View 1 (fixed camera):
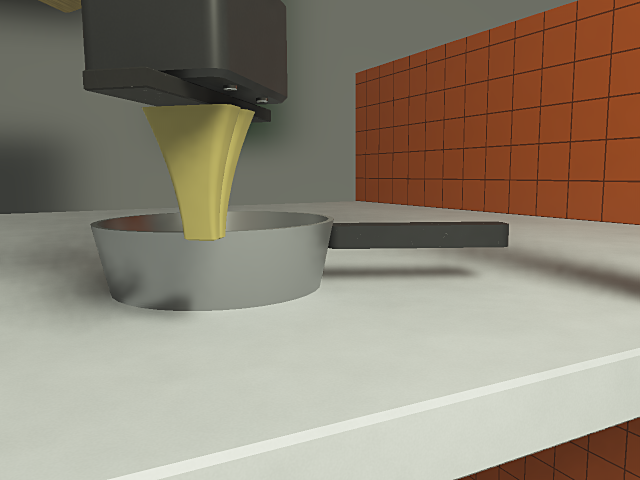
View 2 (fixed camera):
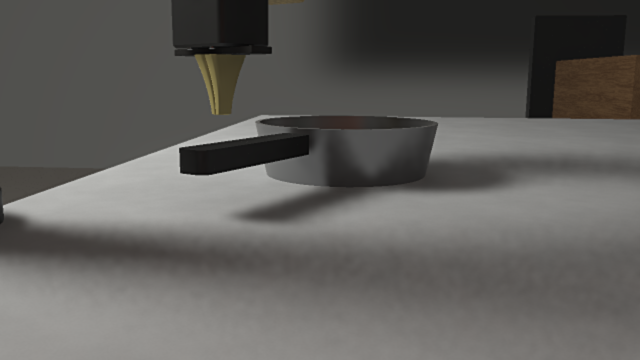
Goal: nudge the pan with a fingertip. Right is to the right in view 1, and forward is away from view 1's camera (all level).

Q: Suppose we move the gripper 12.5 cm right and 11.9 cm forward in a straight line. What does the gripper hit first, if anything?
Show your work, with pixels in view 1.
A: Path of the gripper's tip: [205, 239] to [443, 214]
Height above the table: 4.4 cm to 4.4 cm
Nothing is in the way.
Answer: Nothing
